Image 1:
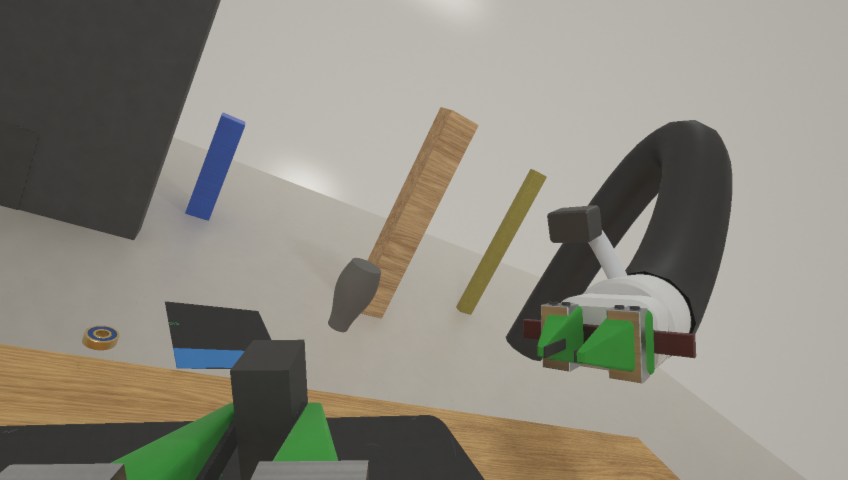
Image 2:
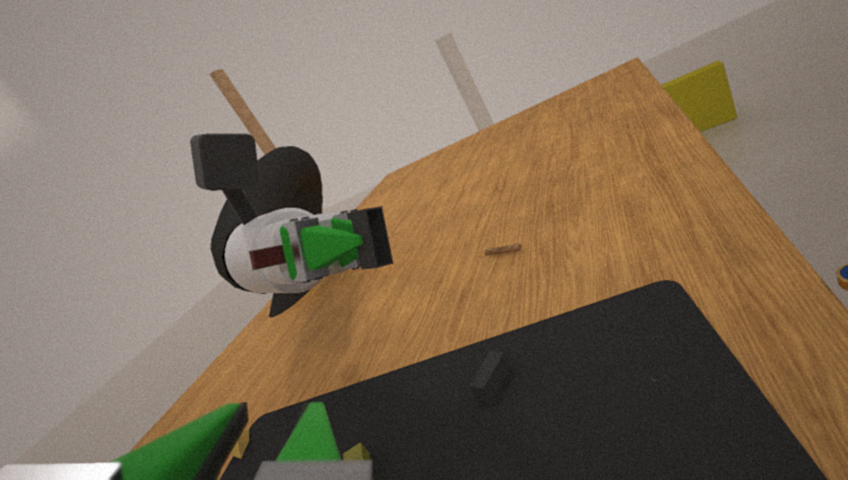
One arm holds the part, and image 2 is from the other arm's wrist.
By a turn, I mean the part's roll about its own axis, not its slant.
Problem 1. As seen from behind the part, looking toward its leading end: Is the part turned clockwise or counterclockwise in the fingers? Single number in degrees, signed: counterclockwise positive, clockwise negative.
0.0
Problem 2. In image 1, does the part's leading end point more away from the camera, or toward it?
away
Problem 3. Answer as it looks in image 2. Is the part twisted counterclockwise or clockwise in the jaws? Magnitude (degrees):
0.0°
